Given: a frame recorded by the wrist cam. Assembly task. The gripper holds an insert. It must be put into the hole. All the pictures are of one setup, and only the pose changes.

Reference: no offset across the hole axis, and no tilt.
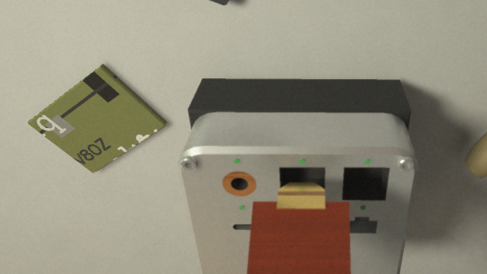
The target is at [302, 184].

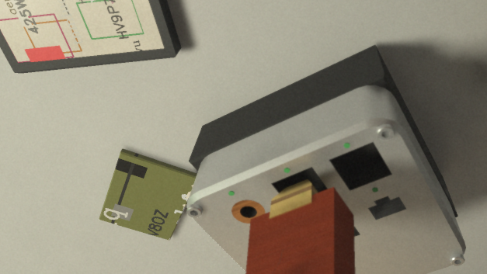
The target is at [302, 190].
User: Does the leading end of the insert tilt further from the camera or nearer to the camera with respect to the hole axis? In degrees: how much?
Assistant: 0°

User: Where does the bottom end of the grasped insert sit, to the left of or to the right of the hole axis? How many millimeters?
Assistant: 0 mm

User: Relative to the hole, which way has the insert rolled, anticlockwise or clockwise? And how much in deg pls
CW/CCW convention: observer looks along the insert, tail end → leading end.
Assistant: 0°

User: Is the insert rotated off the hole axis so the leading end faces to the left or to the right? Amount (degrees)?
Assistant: 0°

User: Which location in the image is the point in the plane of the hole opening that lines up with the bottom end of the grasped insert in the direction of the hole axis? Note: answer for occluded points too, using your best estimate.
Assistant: [302, 191]

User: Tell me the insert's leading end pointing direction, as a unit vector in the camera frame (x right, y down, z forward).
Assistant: [0.00, -0.50, 0.87]

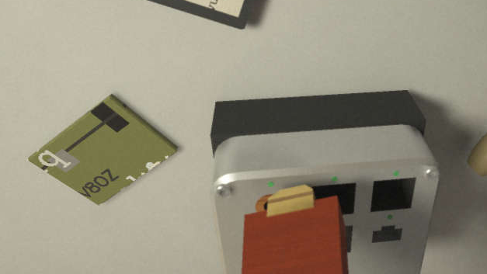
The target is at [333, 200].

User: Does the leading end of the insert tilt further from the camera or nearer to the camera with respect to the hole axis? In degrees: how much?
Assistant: Further, 3°

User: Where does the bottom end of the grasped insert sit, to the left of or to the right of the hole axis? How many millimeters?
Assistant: Left, 13 mm

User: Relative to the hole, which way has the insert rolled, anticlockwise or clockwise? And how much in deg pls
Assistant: Anticlockwise, 13°

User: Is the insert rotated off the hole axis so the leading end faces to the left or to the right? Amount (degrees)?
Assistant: Right, 4°

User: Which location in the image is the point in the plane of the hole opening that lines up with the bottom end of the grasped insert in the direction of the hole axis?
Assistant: [295, 192]

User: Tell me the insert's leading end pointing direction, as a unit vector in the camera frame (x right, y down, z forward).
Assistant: [-0.05, -0.46, 0.89]

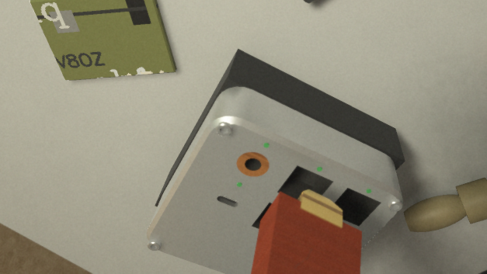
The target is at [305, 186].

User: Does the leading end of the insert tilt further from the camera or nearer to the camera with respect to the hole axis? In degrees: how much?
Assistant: Further, 6°

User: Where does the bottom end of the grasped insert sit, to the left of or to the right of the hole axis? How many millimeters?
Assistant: Right, 3 mm

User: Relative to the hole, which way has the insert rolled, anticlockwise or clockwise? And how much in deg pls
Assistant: Anticlockwise, 2°

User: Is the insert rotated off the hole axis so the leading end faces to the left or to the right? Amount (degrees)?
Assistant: Right, 5°

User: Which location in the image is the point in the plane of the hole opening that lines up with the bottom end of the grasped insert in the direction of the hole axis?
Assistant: [313, 177]

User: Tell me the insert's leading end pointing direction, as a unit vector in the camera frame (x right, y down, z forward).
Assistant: [0.07, -0.40, 0.91]

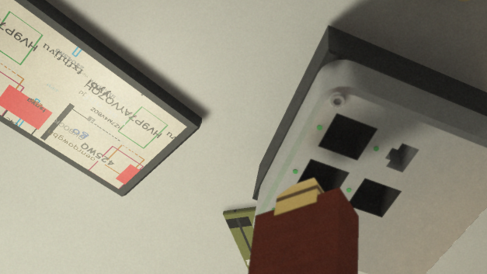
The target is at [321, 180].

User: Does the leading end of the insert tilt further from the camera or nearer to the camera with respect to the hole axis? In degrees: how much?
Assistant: Nearer, 2°

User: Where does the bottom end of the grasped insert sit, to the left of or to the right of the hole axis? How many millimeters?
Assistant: Left, 5 mm

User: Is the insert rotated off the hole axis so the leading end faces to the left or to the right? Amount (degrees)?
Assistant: Right, 1°

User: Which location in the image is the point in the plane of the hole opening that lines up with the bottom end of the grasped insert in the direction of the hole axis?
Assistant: [310, 165]

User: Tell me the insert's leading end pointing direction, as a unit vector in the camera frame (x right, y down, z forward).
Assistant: [0.04, -0.52, 0.85]

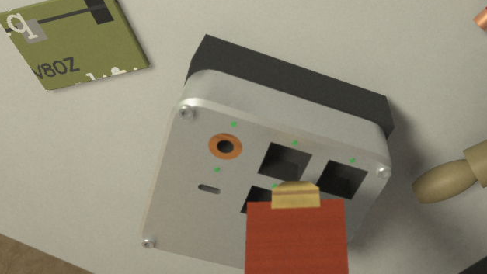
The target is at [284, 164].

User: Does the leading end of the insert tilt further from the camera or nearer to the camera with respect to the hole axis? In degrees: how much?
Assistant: Nearer, 1°

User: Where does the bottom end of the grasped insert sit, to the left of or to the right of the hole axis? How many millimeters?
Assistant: Right, 5 mm

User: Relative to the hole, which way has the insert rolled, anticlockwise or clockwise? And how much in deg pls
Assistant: Anticlockwise, 21°

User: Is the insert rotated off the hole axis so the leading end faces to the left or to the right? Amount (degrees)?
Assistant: Left, 3°

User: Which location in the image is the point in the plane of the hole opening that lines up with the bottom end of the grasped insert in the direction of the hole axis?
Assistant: [296, 168]

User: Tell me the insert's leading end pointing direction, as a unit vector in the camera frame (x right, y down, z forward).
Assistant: [-0.05, -0.51, 0.86]

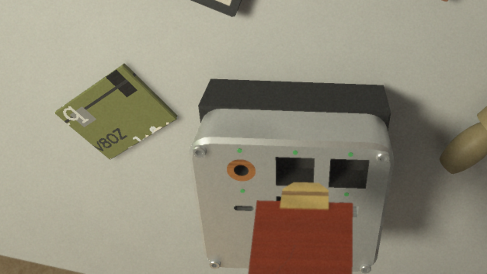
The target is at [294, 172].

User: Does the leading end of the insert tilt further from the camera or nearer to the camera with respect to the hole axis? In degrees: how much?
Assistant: 0°

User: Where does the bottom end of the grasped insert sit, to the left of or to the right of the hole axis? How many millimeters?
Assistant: Right, 5 mm

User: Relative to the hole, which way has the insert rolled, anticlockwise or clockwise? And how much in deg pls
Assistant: Anticlockwise, 2°

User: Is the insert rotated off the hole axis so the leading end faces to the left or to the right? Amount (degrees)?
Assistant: Right, 1°

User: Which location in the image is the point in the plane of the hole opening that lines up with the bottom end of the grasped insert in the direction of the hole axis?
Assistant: [308, 146]

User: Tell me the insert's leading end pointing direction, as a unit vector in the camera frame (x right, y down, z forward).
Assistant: [0.02, -0.50, 0.87]

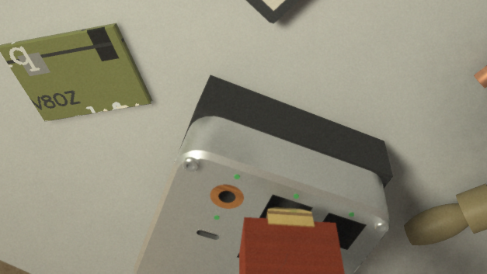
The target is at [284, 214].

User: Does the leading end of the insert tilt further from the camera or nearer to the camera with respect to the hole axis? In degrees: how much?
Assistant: Further, 15°

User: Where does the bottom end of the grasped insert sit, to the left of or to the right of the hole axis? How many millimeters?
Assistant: Right, 1 mm

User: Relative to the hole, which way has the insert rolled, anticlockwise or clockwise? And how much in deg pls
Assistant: Anticlockwise, 15°

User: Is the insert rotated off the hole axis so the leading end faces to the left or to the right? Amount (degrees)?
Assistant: Left, 6°

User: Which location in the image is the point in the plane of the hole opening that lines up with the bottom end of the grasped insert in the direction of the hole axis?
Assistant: [286, 209]

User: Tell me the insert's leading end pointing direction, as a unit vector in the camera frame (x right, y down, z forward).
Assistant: [-0.13, -0.27, 0.95]
